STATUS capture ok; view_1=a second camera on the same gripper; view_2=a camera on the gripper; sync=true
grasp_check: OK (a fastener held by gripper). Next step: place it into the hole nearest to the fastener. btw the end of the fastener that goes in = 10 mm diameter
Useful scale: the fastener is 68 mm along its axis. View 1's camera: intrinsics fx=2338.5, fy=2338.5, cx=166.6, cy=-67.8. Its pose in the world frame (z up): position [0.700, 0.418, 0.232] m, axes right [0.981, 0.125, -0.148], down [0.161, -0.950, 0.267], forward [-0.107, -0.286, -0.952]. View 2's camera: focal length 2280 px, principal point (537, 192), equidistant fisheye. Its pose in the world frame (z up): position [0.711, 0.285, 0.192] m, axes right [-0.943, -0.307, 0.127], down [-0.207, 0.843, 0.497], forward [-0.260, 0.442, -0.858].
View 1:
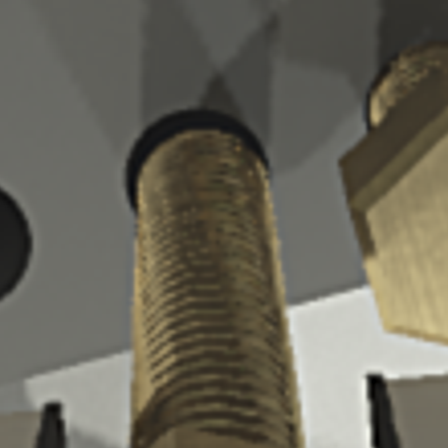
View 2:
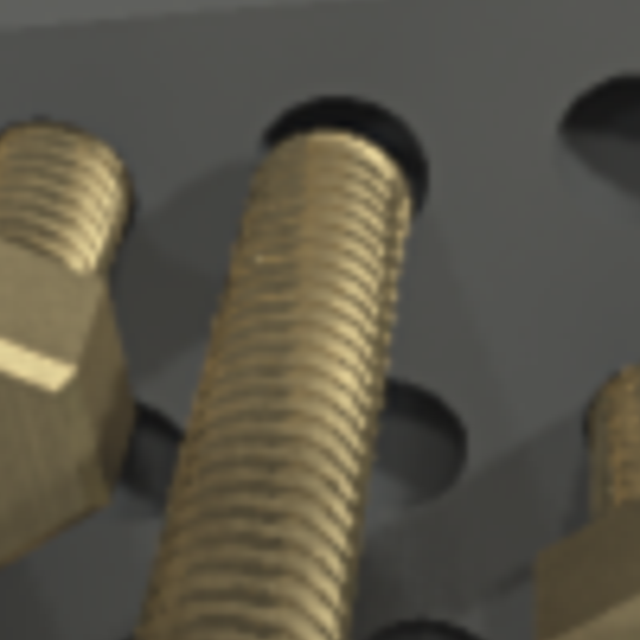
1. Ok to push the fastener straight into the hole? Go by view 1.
Yes. It's lined up and straight, so push it straight in.
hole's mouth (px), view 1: (197, 178)
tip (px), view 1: (203, 190)
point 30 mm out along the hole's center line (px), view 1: (202, 336)
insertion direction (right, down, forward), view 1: [0.00, -0.23, 0.97]
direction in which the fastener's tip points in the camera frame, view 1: [0.00, -0.23, 0.97]
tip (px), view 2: (329, 198)
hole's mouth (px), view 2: (341, 173)
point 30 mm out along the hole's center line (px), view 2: (285, 472)
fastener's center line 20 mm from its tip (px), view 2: (290, 390)
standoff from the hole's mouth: 3 mm
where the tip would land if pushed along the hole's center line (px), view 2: (334, 173)
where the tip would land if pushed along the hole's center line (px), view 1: (202, 177)
